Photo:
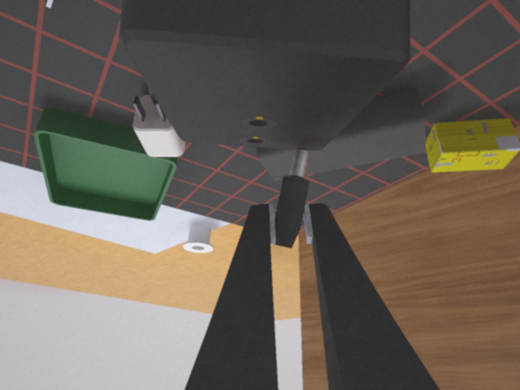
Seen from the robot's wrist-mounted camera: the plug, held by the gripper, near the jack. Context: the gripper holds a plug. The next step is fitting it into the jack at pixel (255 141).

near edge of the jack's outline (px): [254, 138]
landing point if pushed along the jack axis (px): [302, 145]
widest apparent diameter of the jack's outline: 16 px
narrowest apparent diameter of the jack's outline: 4 px

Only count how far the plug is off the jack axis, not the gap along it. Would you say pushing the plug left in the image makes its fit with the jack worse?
No

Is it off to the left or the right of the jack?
right
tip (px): [302, 149]

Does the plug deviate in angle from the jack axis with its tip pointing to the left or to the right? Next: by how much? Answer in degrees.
right, 9 degrees

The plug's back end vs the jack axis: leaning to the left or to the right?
left
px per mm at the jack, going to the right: 2.9
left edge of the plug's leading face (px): [296, 148]
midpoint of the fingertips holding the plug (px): [288, 207]

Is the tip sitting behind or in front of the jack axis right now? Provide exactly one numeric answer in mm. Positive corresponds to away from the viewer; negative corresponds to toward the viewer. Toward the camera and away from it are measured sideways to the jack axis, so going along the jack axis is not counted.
+3.6
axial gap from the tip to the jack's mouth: 1.4 mm
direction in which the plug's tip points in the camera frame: [0.20, -0.97, 0.12]
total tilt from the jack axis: 9 degrees
